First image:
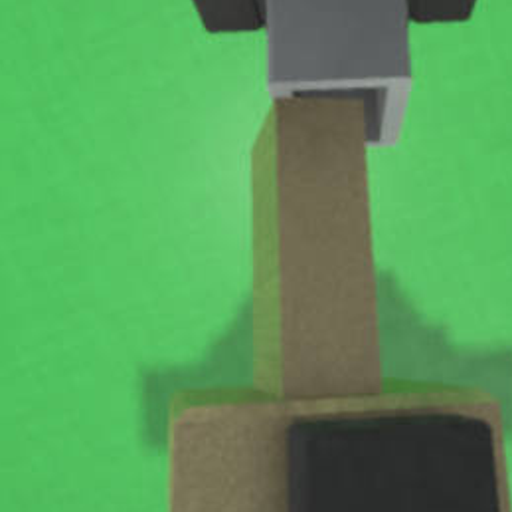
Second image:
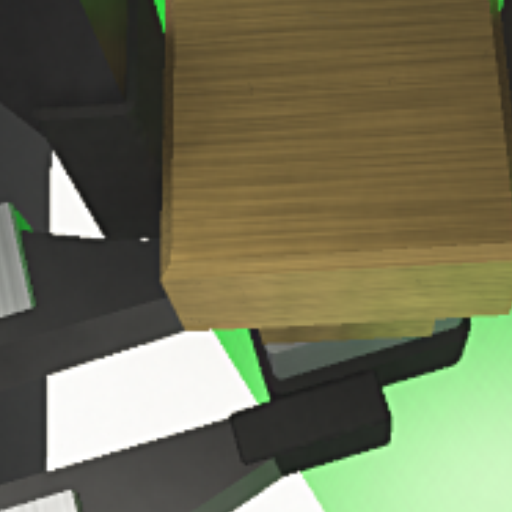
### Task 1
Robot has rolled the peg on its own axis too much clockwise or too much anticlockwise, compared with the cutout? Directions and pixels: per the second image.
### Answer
clockwise
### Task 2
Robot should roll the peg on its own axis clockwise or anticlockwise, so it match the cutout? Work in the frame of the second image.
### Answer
anticlockwise
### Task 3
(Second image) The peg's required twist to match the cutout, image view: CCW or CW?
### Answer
CCW
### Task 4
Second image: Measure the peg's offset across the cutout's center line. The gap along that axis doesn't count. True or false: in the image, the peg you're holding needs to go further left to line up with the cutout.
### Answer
False
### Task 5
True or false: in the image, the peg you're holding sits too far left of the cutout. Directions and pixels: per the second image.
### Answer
True
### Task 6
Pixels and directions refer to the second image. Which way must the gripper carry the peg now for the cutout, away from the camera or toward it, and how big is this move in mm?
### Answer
Away from the camera, 5.0 mm.
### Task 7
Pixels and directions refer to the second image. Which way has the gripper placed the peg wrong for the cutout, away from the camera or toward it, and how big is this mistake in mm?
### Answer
Toward the camera, 5.0 mm.
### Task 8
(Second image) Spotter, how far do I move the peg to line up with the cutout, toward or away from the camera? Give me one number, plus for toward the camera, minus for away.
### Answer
-5.0 mm
